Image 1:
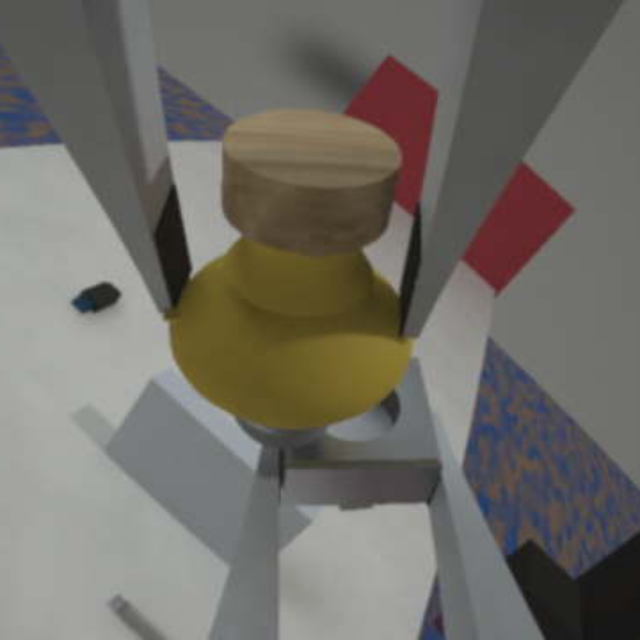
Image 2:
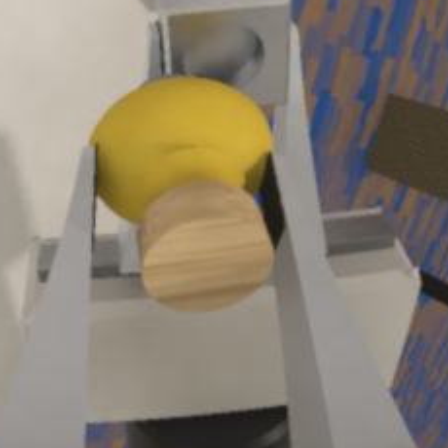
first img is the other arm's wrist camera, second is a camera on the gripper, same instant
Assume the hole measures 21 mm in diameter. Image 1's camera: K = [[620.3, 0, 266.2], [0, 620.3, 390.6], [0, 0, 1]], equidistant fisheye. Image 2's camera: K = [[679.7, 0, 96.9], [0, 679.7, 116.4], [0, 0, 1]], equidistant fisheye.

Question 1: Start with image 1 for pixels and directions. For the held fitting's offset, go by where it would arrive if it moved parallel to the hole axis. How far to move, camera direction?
10.6 mm away from the camera.
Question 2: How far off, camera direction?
10.6 mm too close to the camera.
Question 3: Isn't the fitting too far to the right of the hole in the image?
No
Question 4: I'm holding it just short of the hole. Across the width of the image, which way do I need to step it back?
To the right.
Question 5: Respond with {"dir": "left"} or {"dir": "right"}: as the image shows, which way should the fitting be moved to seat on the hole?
{"dir": "right"}
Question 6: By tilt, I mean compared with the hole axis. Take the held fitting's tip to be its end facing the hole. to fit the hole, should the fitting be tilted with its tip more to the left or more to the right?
right
